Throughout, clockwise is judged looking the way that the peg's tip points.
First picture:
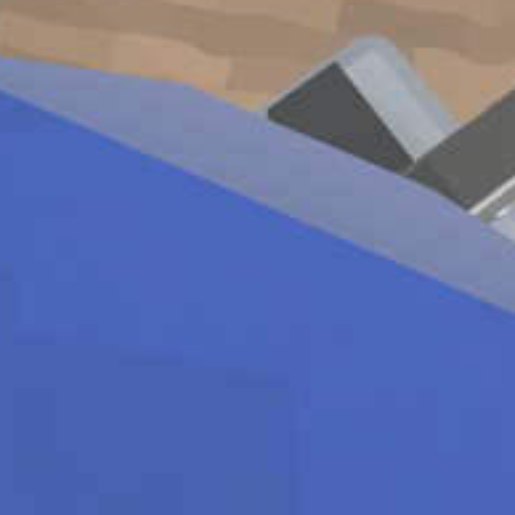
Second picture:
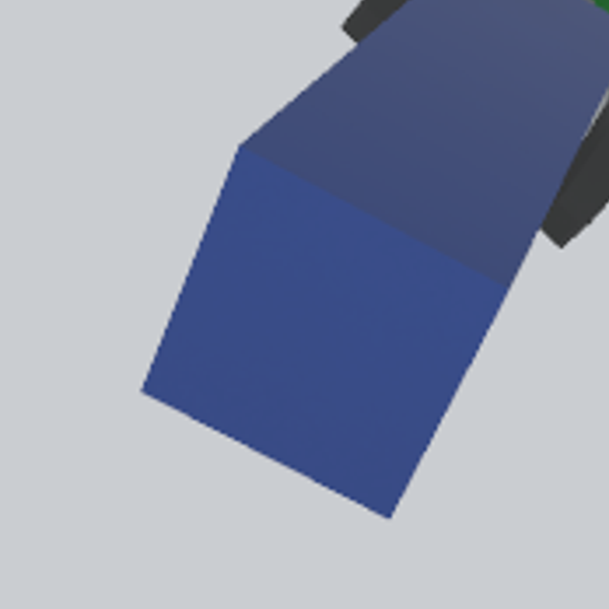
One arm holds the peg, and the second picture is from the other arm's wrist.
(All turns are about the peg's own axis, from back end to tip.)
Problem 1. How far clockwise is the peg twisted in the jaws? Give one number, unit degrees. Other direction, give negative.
18
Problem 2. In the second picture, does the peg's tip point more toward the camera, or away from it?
toward
